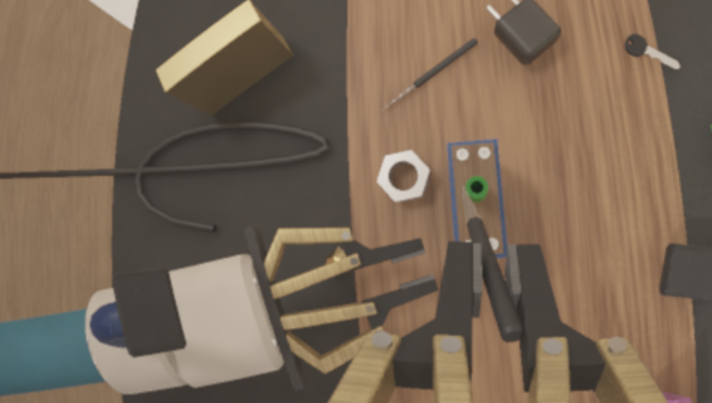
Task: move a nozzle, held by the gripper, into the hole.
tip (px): x=462, y=186
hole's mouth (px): x=476, y=187
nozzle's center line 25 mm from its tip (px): x=472, y=215

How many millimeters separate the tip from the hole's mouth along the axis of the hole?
Hard to tell when looking along the axis: roughly 30 to 54 mm. A side view would settle it.
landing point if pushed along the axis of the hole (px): x=464, y=194
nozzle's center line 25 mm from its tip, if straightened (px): x=461, y=180

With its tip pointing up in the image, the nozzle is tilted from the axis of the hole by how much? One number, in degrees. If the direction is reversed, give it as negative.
29

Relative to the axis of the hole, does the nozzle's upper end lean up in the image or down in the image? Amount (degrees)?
29° down

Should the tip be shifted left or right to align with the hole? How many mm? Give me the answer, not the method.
6.0 mm right

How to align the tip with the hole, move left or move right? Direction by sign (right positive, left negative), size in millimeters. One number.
6.0

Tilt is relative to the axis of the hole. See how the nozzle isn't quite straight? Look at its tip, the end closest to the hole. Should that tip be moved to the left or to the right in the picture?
Right

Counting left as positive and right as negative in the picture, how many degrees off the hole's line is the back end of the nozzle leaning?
-9°

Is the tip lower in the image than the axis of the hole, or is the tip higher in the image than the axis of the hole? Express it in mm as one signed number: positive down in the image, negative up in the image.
3.3

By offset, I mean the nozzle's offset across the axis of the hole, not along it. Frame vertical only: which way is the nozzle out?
Toward the bottom
